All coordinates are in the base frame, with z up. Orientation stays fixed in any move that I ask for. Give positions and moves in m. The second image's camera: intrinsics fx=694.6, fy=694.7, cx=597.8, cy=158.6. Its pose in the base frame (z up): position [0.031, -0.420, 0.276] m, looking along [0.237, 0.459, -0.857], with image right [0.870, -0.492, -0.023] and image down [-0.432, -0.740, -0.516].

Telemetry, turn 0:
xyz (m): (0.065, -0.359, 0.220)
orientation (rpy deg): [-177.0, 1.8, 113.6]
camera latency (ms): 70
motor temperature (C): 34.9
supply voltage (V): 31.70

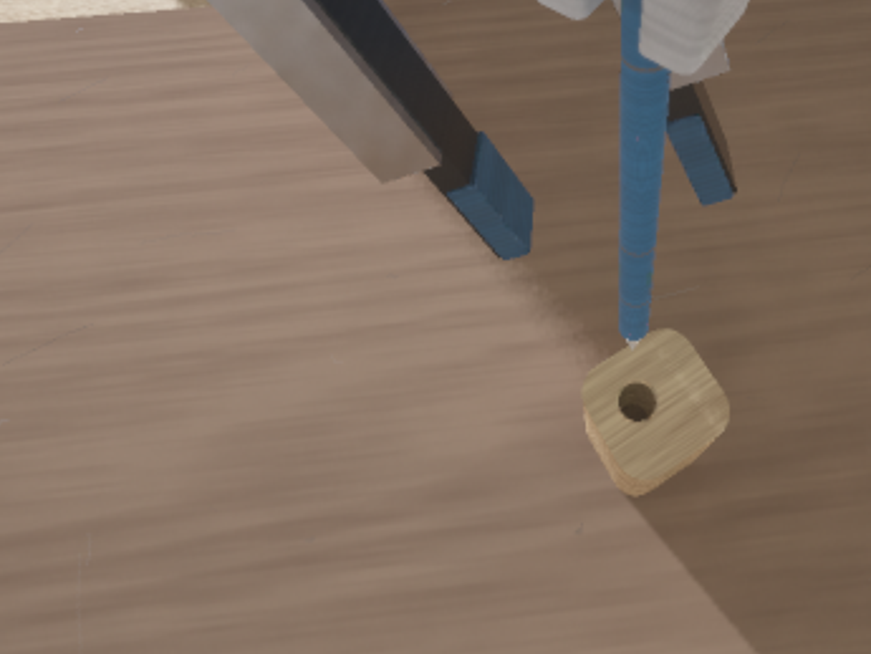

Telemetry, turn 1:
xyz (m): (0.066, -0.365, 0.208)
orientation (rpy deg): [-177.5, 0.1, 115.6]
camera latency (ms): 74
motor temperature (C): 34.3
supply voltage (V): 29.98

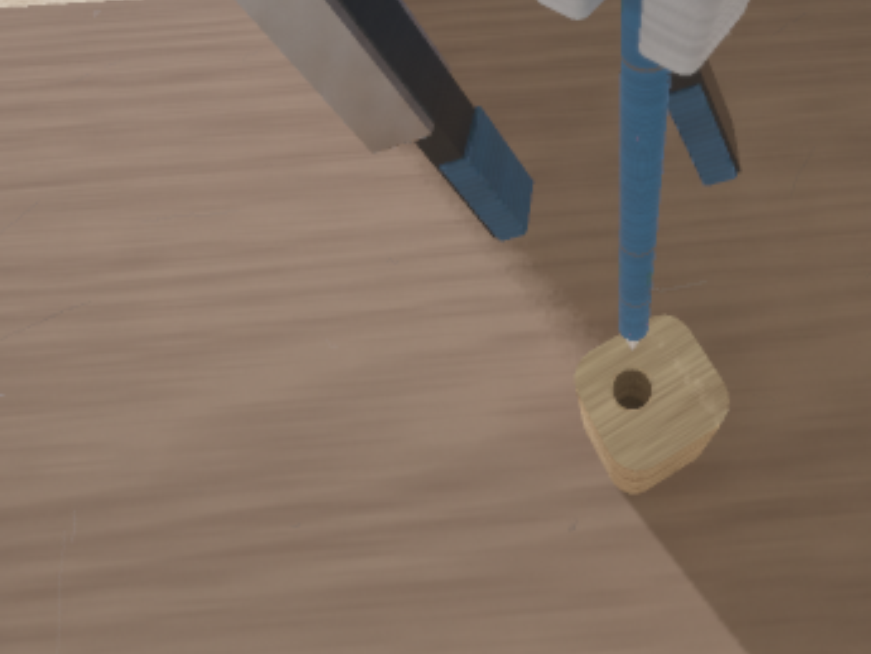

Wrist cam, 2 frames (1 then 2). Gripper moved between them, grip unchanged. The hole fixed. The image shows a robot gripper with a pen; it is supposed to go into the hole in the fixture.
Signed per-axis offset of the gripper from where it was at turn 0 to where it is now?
(0.001, -0.006, -0.012)
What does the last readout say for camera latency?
74 ms
